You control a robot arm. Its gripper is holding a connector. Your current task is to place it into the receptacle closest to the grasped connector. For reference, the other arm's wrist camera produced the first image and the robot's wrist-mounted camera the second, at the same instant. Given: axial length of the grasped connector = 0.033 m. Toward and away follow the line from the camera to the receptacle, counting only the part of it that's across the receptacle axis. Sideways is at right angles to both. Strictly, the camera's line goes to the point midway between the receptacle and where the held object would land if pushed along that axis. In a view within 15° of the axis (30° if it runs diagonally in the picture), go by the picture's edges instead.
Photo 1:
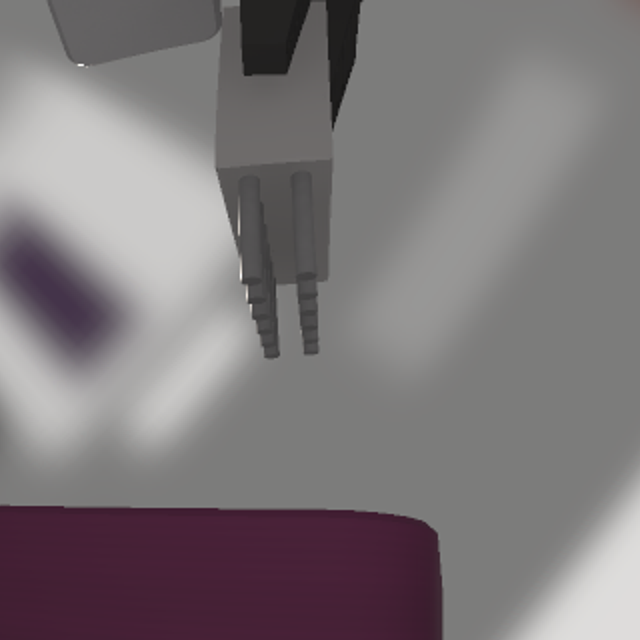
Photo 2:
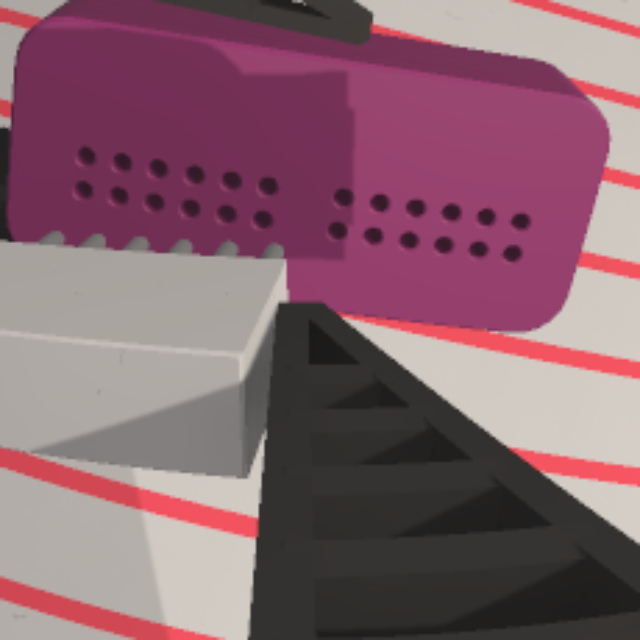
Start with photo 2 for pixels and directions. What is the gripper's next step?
Tilt the connector's tail end 9 degrees right and 5 degrees farther from the camera, pivoting on its leading end. Roll it 10 degrees clockwise, as seen from its tail end. Shift the connector 2.0 mm left and 1.6 mm farther from the camera. Then guide it straight in.

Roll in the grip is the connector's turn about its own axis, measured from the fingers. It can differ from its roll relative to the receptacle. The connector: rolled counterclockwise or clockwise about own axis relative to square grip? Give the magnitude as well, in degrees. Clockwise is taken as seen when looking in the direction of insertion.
clockwise, 1 degree

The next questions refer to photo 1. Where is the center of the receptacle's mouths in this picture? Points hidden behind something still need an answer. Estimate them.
[276, 550]

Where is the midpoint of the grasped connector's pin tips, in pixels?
[286, 323]

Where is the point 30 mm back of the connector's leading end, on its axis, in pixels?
[278, 104]

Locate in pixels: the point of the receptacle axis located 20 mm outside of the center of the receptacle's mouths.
[288, 356]

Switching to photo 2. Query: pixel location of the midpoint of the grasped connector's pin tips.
[163, 267]

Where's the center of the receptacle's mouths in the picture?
[173, 189]

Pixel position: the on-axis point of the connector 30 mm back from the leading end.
[64, 383]

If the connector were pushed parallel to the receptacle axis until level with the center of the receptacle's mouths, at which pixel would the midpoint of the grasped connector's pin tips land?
[190, 184]

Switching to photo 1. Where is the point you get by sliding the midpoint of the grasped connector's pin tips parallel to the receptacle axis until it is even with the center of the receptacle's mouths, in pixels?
[271, 552]

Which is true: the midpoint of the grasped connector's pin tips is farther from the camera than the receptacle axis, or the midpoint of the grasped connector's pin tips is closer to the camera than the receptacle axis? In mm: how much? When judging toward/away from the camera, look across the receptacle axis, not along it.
farther, 2.5 mm

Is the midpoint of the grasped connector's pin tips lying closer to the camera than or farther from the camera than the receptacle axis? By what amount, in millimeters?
farther, 2.5 mm
